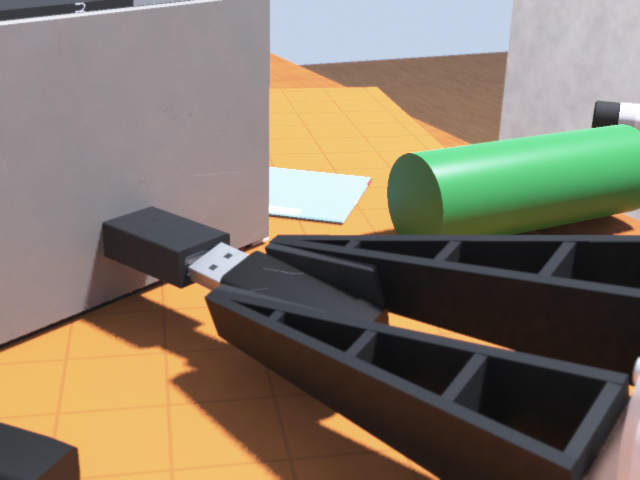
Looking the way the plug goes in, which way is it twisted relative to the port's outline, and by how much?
Counterclockwise, 16°

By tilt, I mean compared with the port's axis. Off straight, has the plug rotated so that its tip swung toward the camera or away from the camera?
Toward the camera

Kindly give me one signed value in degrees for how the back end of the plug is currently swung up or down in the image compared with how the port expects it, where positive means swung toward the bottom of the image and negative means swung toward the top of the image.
+3°

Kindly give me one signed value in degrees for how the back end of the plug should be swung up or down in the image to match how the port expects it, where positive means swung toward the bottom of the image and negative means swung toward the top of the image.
-3°
